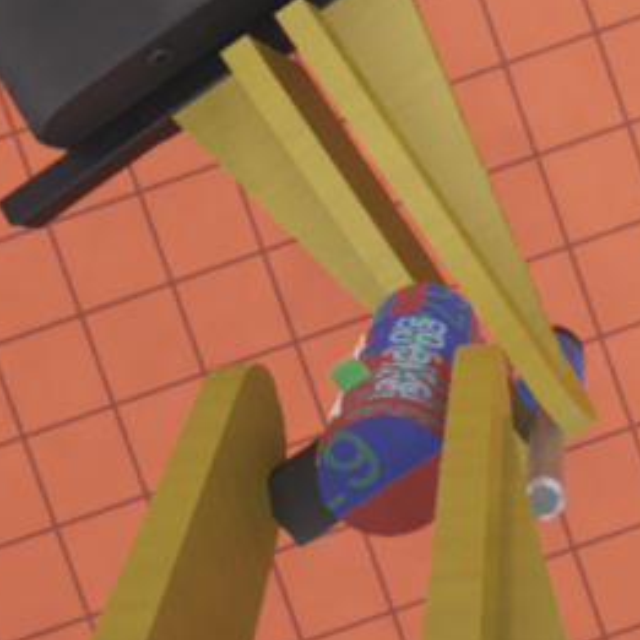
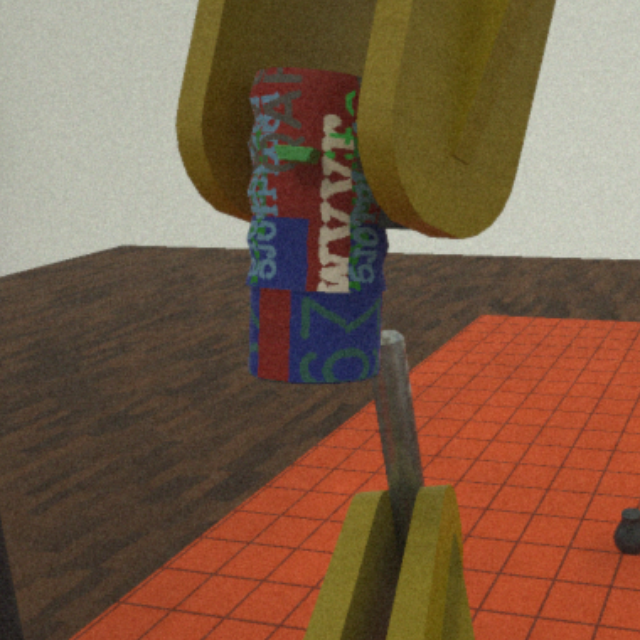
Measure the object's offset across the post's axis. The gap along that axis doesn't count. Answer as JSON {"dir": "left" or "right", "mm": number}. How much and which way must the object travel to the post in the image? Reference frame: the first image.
{"dir": "right", "mm": 21.8}

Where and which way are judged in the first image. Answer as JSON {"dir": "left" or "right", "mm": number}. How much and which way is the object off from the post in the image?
{"dir": "left", "mm": 21.8}

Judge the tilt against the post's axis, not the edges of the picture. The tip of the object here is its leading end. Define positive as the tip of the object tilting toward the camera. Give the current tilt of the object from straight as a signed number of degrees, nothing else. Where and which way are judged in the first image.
13

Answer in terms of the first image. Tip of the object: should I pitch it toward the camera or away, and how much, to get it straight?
Away, 13°

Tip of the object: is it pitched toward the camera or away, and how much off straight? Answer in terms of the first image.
Toward, 13°

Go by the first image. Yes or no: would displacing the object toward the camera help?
No

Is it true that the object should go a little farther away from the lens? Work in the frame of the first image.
Yes
